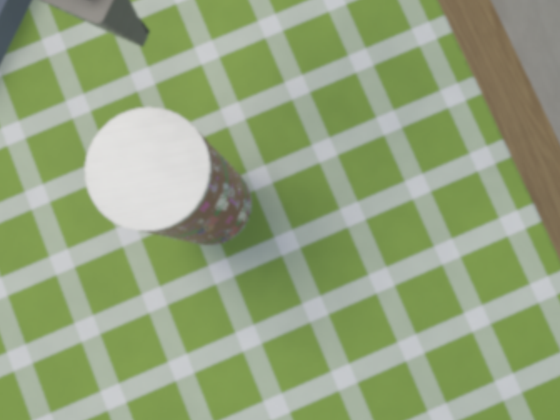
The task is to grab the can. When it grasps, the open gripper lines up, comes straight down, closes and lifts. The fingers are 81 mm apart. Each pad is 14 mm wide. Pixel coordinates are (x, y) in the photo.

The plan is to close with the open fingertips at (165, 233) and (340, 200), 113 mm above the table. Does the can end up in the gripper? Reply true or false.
false
